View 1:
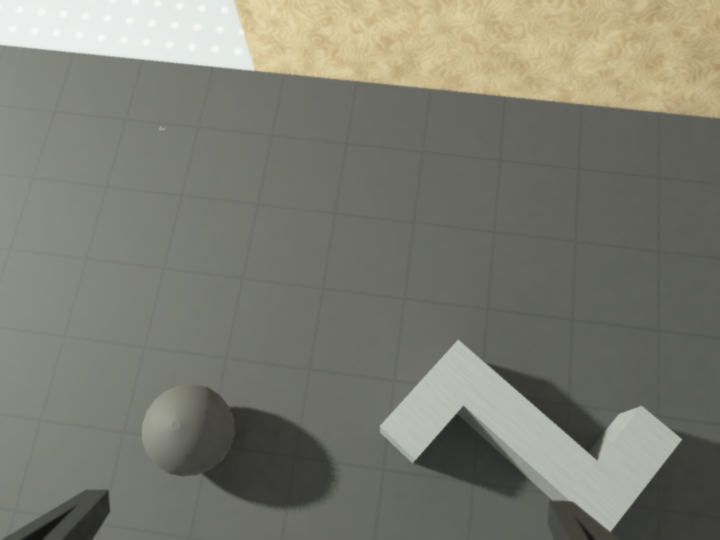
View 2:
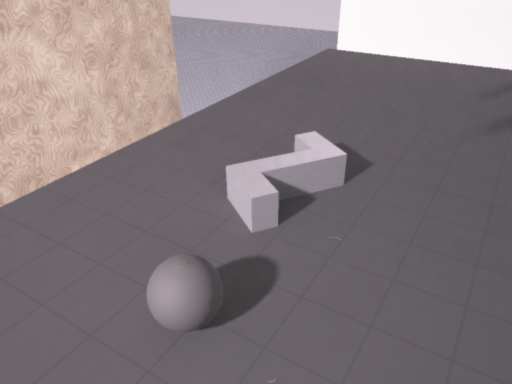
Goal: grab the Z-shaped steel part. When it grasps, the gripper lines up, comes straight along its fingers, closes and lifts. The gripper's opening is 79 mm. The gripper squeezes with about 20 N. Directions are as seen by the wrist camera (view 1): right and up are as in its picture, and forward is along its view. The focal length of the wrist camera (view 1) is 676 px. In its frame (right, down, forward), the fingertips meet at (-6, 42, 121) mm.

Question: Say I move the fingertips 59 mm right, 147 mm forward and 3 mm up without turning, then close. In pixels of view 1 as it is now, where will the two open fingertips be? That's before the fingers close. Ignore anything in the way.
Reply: (393, 368) and (594, 372)

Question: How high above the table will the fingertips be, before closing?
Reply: 14 mm

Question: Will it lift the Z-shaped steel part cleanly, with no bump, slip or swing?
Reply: No

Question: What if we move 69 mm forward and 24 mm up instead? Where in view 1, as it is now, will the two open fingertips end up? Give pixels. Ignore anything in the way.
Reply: (198, 331) and (478, 335)

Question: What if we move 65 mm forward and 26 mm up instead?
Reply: (196, 327) and (481, 331)

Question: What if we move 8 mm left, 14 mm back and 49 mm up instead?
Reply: (27, 224) and (523, 228)

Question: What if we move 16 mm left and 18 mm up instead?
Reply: (21, 401) and (458, 410)
